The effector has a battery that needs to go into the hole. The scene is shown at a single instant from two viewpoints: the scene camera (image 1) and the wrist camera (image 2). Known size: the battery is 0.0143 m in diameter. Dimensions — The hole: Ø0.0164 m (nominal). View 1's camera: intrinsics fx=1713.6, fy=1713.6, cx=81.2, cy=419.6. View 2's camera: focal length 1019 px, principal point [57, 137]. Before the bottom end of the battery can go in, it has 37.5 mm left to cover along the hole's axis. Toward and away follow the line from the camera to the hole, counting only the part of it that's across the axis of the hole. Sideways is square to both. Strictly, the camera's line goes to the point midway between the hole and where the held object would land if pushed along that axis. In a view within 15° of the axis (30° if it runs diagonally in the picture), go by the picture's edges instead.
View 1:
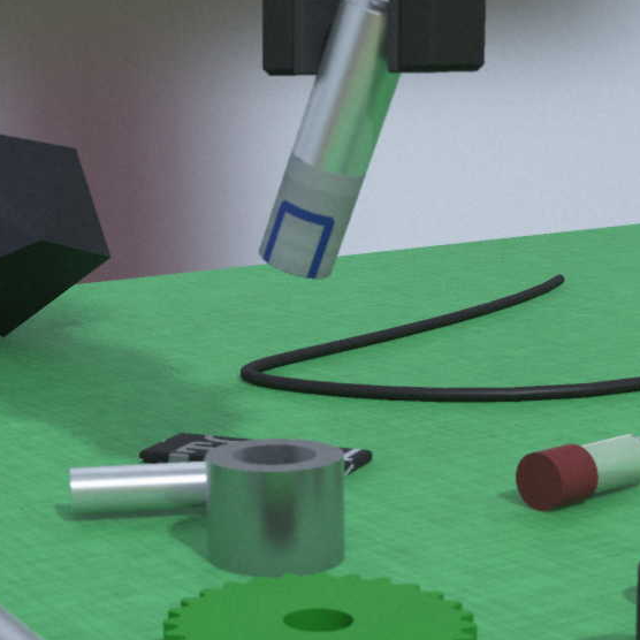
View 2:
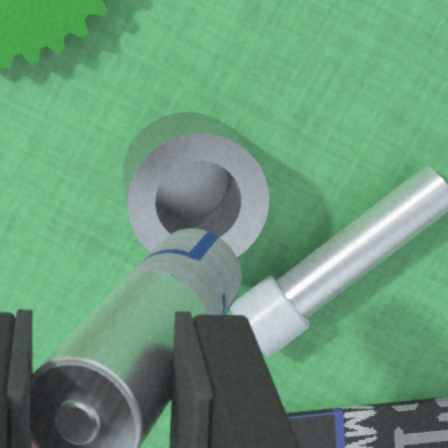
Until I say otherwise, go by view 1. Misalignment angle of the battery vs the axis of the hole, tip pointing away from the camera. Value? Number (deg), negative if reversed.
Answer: 12
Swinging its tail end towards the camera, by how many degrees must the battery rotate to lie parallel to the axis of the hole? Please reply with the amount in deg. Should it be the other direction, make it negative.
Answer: -12
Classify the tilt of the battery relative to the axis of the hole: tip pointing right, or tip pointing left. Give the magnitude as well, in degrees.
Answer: left, 19°
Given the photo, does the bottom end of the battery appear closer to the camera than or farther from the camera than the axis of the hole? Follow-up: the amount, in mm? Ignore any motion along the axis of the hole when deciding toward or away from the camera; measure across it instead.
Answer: closer, 2.3 mm
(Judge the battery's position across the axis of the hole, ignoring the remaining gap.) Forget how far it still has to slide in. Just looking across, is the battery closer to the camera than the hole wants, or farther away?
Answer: closer
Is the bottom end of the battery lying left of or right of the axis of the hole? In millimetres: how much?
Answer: right, 4.4 mm
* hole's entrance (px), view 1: [274, 454]
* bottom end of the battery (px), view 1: [294, 264]
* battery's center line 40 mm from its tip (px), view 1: [363, 60]
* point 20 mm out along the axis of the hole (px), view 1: [272, 353]
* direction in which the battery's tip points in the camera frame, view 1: [-0.26, 0.87, 0.42]
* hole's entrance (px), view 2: [198, 202]
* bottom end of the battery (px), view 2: [196, 272]
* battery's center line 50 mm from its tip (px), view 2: [79, 419]
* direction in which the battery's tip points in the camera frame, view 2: [0.38, -0.21, 0.90]
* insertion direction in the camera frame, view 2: [0.01, -0.22, 0.98]
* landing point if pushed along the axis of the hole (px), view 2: [172, 203]
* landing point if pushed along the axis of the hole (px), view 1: [297, 457]
